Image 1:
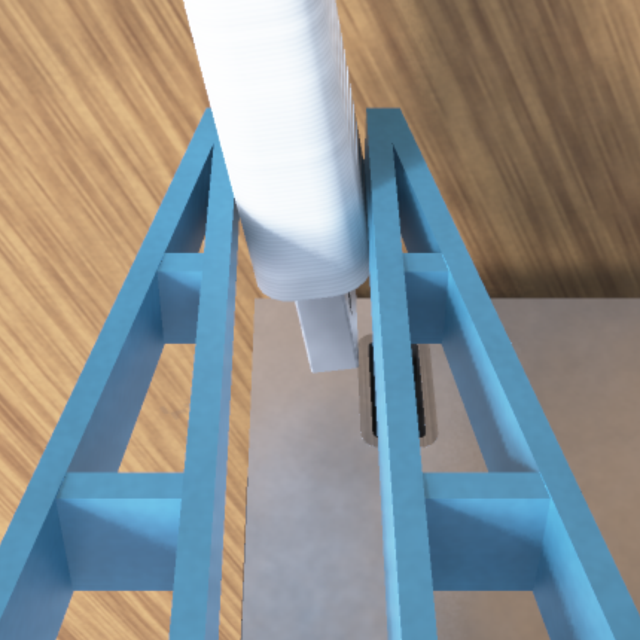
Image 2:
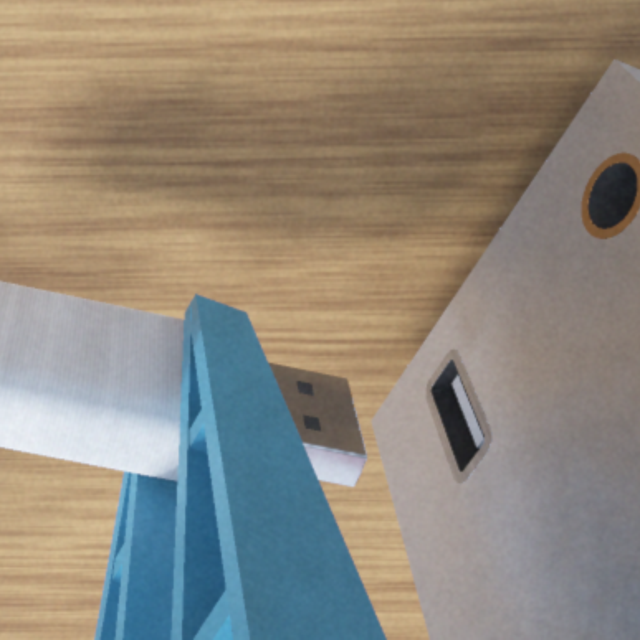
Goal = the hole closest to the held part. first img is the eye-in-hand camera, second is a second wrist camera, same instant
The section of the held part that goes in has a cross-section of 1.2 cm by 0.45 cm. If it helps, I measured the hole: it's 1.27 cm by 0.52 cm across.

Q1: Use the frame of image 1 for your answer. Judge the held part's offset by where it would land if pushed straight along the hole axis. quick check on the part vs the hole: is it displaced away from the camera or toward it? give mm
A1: toward the camera, 1.0 mm
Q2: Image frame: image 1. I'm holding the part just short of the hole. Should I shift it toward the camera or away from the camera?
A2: I should shift it away from the camera.
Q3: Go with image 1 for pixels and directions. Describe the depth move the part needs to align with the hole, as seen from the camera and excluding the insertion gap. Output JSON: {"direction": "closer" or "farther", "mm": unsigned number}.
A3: {"direction": "farther", "mm": 1.0}
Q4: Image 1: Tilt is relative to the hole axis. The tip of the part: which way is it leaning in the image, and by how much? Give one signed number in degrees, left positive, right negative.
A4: -9.3°
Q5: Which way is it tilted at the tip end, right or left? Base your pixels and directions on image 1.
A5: right
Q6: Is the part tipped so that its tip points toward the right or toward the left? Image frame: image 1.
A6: Its tip points toward the right.
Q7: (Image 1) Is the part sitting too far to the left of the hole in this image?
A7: Yes
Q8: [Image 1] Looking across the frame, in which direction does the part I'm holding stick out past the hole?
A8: To the left.
